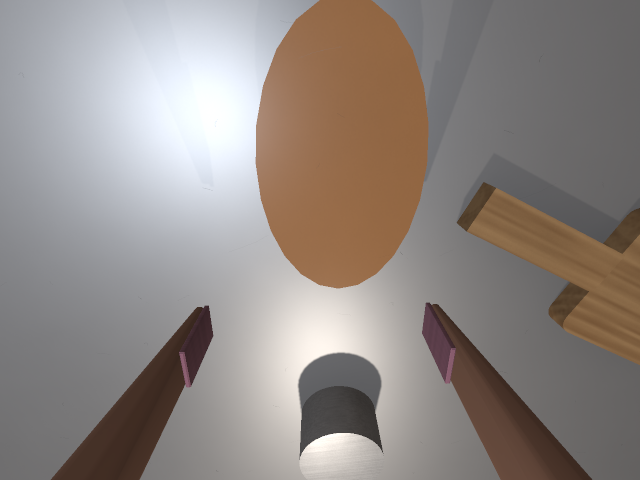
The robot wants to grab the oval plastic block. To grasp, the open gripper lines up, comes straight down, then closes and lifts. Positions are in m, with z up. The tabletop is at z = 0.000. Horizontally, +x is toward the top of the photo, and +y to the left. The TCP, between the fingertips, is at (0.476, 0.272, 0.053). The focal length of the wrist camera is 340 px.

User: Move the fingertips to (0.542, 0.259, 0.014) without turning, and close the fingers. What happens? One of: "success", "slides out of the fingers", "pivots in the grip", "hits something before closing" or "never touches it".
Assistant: success

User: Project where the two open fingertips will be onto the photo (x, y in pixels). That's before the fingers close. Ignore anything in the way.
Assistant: (245, 158) and (441, 157)

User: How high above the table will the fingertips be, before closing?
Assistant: 0.014 m

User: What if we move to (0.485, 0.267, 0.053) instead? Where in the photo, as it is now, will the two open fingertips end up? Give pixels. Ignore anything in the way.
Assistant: (220, 303) and (437, 300)

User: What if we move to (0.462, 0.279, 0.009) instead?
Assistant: (223, 296) and (386, 294)
